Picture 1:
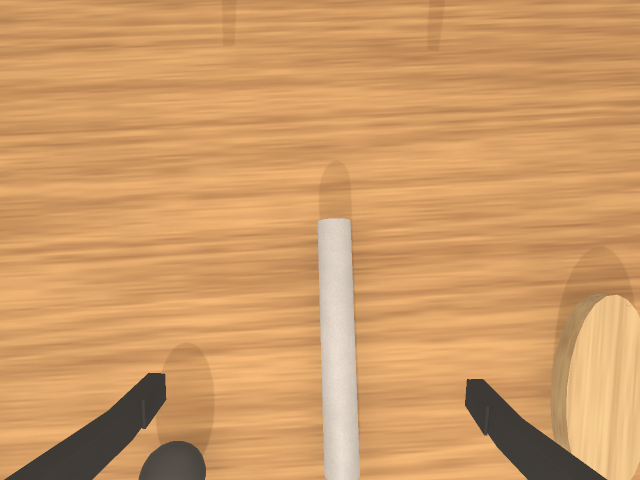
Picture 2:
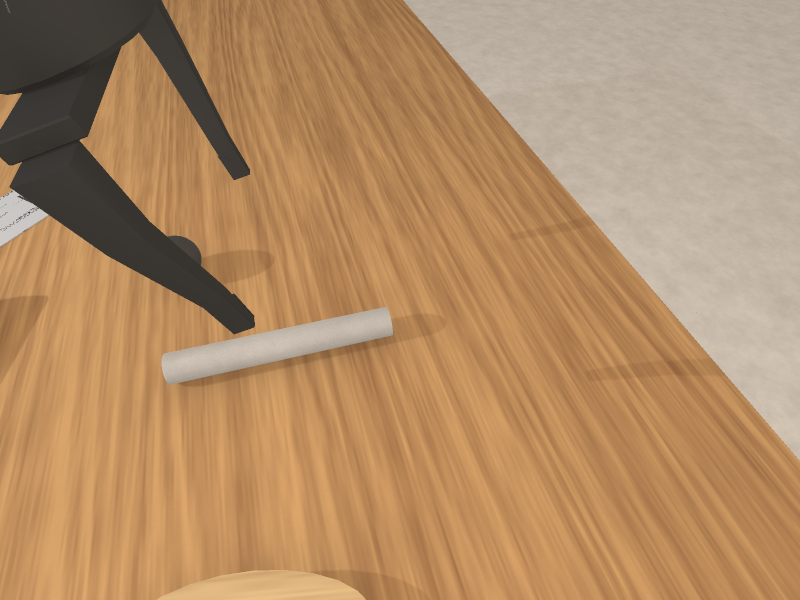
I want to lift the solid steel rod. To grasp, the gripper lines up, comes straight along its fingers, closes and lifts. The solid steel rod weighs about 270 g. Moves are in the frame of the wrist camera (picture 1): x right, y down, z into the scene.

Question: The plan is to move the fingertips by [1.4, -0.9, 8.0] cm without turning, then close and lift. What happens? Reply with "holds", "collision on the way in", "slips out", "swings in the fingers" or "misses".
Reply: holds

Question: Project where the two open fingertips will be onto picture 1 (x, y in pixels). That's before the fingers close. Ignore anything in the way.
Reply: [249, 315] and [436, 319]

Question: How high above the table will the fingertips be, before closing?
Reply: 0.7 cm

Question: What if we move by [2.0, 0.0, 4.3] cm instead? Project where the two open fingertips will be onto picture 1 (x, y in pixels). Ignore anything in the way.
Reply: [246, 350] and [473, 355]

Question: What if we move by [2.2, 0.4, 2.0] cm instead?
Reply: [241, 378] and [502, 383]

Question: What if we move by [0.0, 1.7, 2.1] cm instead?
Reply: [186, 409] and [445, 414]
